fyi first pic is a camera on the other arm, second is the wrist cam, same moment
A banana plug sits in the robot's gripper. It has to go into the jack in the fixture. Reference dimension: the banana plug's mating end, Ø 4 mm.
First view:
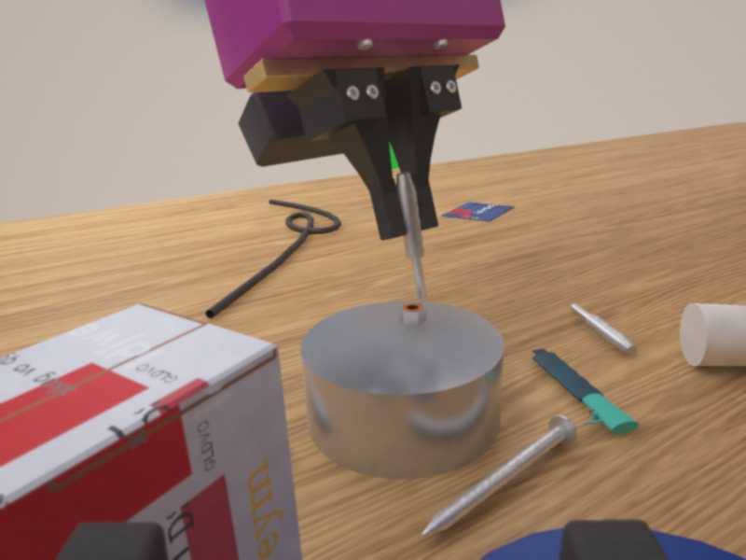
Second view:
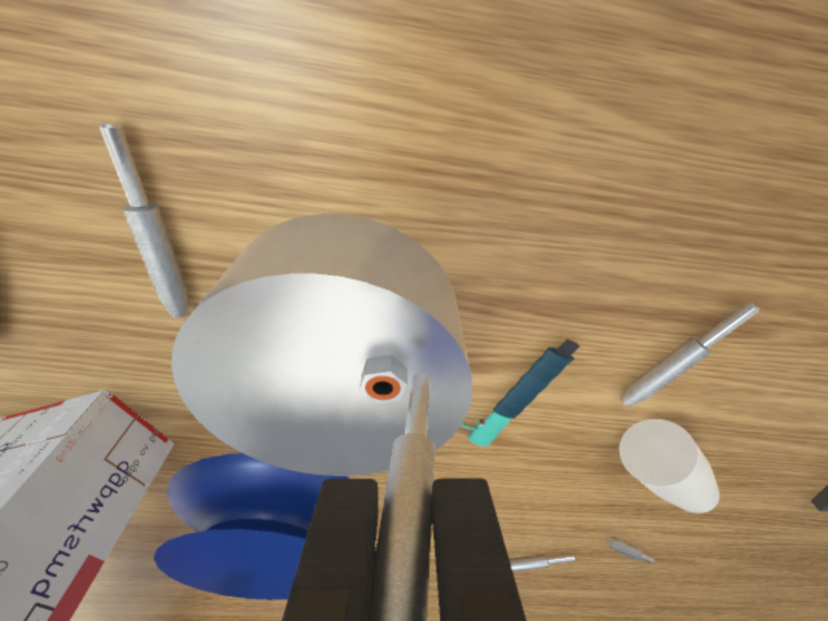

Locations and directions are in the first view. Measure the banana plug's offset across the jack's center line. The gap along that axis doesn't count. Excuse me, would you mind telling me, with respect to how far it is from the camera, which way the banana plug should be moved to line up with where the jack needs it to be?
Nearer the camera

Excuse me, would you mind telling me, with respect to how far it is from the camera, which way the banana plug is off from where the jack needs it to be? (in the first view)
Too far from the camera

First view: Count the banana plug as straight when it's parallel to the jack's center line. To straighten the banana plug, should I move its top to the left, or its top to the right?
Top to the right

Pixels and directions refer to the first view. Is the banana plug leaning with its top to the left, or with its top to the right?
Top to the left

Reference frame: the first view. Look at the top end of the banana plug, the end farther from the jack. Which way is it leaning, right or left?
Left

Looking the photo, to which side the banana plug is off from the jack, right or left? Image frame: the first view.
Right

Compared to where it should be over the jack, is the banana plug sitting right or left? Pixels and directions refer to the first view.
right
